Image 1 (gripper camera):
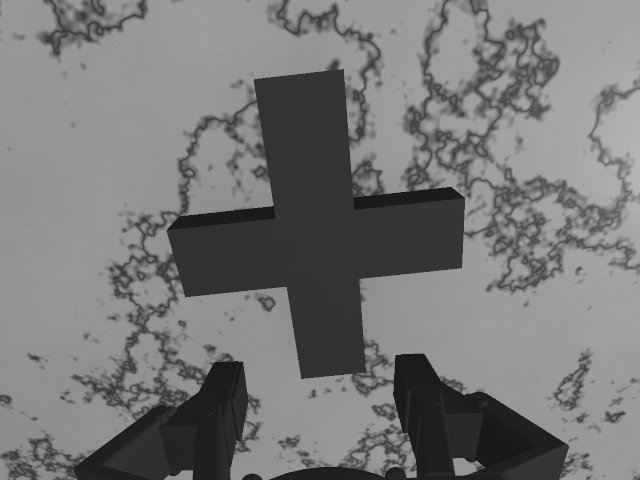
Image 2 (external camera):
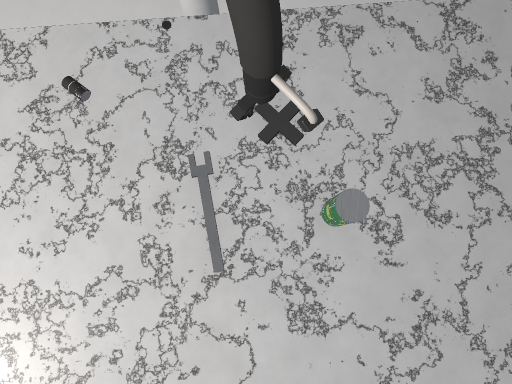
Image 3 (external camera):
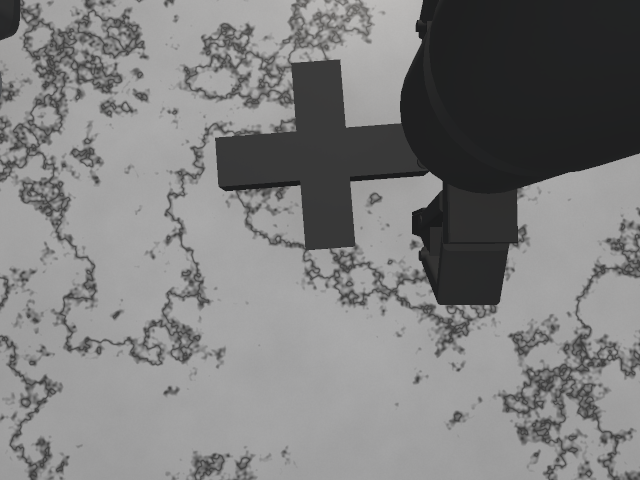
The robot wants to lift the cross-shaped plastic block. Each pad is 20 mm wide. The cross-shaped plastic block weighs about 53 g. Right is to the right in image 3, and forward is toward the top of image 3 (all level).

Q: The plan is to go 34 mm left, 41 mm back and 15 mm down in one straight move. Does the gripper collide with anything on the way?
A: Yes.
